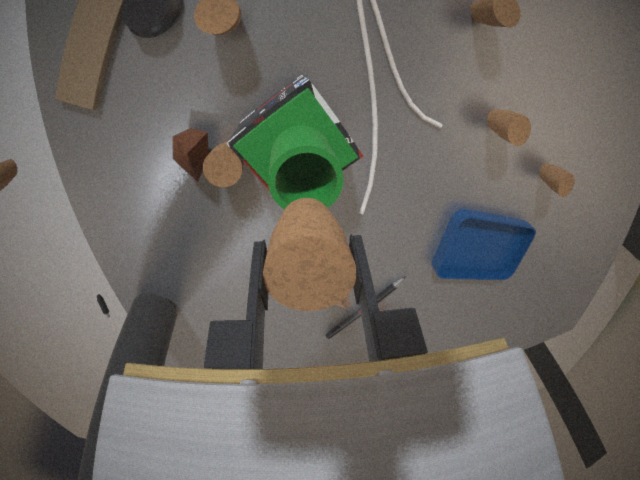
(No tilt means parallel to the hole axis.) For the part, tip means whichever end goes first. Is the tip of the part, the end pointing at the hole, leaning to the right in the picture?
Yes
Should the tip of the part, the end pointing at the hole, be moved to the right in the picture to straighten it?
No
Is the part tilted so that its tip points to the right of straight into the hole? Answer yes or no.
yes
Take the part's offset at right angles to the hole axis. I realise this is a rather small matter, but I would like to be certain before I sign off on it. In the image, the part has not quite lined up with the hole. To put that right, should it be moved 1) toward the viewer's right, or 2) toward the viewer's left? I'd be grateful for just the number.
1
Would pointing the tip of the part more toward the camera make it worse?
No
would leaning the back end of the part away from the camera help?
yes
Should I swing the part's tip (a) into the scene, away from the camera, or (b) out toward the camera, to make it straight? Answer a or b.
b
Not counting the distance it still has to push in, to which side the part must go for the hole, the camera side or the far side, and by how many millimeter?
To the camera side, 10.3 mm.
